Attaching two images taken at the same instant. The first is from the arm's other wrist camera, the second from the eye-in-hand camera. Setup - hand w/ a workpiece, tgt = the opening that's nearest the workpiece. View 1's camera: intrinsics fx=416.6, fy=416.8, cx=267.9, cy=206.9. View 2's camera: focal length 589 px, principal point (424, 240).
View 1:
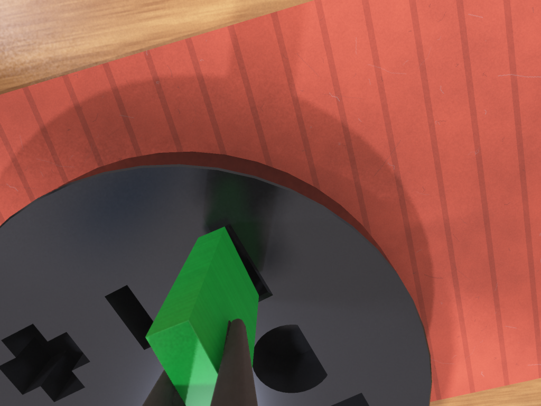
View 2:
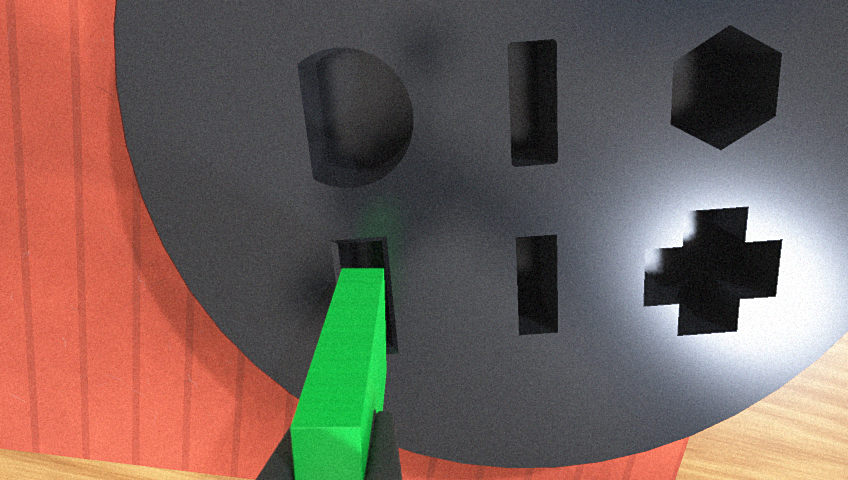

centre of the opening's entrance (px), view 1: (235, 268)
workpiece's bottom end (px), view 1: (229, 267)
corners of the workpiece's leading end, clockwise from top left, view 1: (198, 237), (224, 226), (258, 295), (233, 305)
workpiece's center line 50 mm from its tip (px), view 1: (214, 320)
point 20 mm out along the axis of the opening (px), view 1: (232, 287)
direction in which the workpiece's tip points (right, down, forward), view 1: [0.02, -0.27, 0.96]
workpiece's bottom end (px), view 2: (364, 321)
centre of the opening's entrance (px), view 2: (365, 298)
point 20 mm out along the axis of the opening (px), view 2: (359, 322)
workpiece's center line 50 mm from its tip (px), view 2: (349, 406)
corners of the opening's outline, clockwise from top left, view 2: (336, 245), (381, 242), (392, 349), (350, 352)
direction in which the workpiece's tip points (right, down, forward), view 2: [-0.01, -0.34, 0.94]
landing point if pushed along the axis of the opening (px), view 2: (366, 312)
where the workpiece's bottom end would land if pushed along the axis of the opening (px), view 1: (230, 260)
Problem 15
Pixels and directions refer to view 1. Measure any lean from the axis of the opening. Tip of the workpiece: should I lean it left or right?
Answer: Left.
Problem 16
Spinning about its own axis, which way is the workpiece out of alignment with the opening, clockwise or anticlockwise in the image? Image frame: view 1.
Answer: It's out clockwise.
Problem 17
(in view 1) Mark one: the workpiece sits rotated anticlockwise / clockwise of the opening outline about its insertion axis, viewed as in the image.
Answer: clockwise
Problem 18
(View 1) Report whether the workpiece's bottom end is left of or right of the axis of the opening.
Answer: left
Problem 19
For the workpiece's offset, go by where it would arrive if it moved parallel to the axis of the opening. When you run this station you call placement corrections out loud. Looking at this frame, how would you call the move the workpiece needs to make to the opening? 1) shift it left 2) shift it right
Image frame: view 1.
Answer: 2
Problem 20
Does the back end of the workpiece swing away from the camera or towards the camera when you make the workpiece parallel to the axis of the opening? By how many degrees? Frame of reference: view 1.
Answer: away, 1.5°
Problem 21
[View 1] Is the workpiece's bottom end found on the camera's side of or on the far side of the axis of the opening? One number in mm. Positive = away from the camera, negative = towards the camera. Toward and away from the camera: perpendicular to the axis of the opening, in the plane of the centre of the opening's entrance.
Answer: -4.1
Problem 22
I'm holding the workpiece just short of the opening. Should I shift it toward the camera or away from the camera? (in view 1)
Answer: I should shift it away from the camera.
